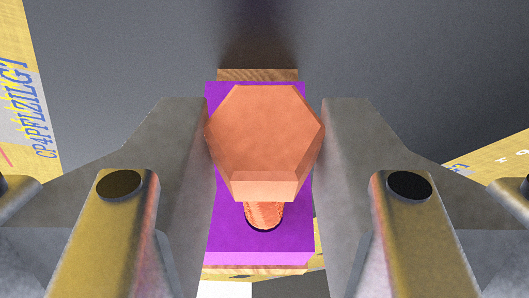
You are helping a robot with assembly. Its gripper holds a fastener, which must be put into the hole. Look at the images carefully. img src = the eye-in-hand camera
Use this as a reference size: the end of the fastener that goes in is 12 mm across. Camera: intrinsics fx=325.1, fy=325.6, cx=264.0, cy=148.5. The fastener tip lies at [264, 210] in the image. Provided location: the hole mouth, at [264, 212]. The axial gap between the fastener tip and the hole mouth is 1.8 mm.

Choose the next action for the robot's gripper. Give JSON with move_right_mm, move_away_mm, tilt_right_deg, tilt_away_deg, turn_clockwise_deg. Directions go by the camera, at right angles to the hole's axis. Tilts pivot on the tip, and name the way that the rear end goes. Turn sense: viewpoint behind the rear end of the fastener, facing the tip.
{"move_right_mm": 0.0, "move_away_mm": -0.1, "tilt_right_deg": 0, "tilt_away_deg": 0, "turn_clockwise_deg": 0}

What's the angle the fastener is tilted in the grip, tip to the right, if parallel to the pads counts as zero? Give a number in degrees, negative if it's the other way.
0
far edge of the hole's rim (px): [264, 193]
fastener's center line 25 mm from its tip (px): [264, 182]
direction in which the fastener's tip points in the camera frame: [0.00, 0.44, 0.90]
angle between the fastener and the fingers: 63 degrees
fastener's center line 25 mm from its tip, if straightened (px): [264, 182]
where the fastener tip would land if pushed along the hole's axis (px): [264, 212]
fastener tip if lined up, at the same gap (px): [264, 211]
